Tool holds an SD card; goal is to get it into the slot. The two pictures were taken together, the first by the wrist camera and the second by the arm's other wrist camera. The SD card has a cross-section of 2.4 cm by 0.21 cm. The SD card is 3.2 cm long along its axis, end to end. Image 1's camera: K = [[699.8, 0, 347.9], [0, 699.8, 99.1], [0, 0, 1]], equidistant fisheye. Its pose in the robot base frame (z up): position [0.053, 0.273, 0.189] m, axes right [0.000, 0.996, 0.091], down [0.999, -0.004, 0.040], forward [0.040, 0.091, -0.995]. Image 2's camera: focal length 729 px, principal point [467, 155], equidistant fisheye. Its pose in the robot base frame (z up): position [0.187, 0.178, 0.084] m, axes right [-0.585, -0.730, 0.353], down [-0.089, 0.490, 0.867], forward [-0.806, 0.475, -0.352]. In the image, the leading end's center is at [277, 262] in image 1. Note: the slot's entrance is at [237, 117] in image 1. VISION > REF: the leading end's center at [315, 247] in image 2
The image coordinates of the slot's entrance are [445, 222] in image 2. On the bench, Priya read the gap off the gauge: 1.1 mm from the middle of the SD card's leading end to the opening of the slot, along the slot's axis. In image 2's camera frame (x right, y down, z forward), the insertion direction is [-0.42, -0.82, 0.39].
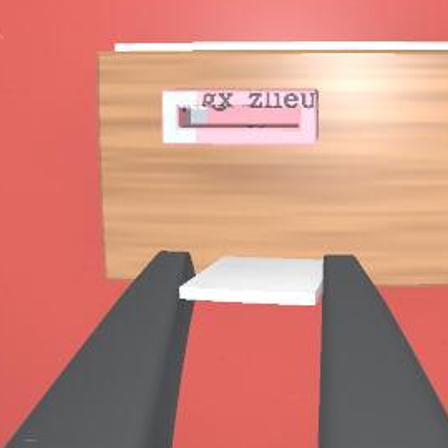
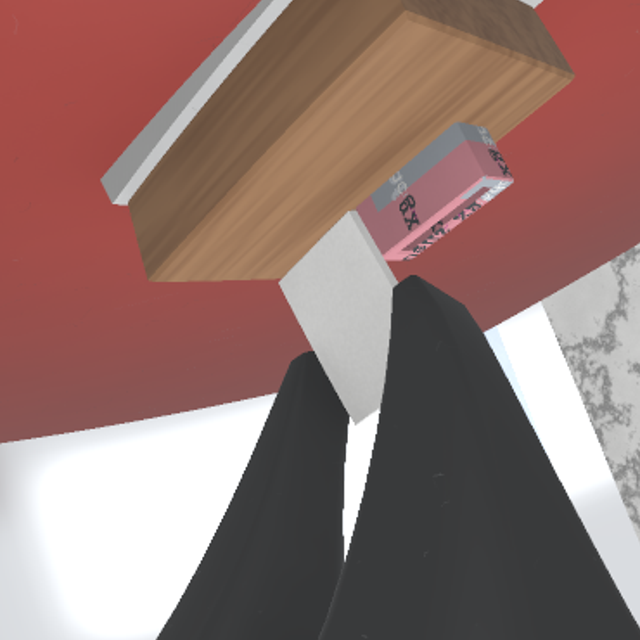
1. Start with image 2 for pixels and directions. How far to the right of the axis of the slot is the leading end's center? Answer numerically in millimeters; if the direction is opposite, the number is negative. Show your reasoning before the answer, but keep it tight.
Leading end at [315, 247], slot at [445, 222]
Gap along the axis ≈ 1.1 mm
Pushed straight in, it lands at [313, 242]
Its miss has a component of 128.8 px left
Scale that way ≈ 4.96 px/mm
Offset = 128.8 / 4.96 = 26.0 mm
Answer: -26.0

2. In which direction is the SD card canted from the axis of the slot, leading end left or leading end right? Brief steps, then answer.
Leading end at [315, 247]
20 mm back along its center line: [365, 339]
If it were straight, that would be at [354, 344]
The difference has a component of 12.1 px right
At about 5.53 px/mm, that's 12.1 / 5.53 = 2.2 mm
Its back end leans asin(2.2 / 20) = 6° that way, so its leading end points left
Answer: left

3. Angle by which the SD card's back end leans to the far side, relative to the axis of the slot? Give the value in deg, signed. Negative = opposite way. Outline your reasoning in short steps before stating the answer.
Leading end at [315, 247]
20 mm back along its center line: [365, 339]
If it were straight, that would be at [354, 344]
The difference has a component of 0.6 px to the far side
At about 1.39 px/mm, that's 0.6 / 1.39 = 0.4 mm
Its back end leans asin(0.4 / 20) = 1° that way, so its leading end points to the near side
Answer: 1

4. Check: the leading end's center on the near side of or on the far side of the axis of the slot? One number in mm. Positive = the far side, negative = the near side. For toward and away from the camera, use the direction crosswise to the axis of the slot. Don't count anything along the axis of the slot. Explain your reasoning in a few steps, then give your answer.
Leading end at [315, 247], slot at [445, 222]
Gap along the axis ≈ 1.1 mm
Pushed straight in, it lands at [313, 242]
Its miss has a component of 34.4 px to the near side
Scale that way ≈ 1.75 px/mm
Offset = 34.4 / 1.75 = 19.7 mm
Answer: -19.7
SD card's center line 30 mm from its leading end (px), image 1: [248, 294]
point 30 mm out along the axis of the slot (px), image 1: [209, 129]
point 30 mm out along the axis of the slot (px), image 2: [505, 347]
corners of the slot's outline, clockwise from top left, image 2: [398, 253], [482, 188], [494, 189], [411, 252]
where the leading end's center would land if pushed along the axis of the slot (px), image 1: [278, 261]
